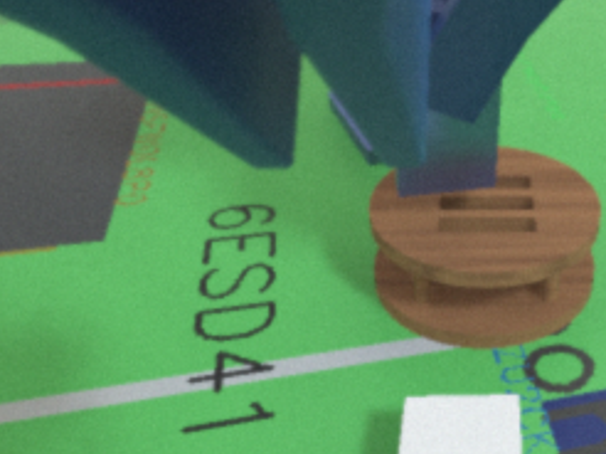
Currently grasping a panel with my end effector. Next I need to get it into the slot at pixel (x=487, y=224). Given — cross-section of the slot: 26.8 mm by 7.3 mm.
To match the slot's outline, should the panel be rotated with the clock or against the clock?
with
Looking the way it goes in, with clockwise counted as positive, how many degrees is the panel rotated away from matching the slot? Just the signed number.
-12
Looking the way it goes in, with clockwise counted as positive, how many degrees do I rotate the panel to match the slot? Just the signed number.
+12
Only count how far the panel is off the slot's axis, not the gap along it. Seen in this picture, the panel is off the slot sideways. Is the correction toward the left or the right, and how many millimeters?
Toward the right, 11.3 mm
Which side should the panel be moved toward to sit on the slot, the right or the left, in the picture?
right
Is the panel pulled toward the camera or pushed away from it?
pushed
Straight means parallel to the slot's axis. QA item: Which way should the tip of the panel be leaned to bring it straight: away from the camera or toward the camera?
The tip should be leaned 7° toward the camera.
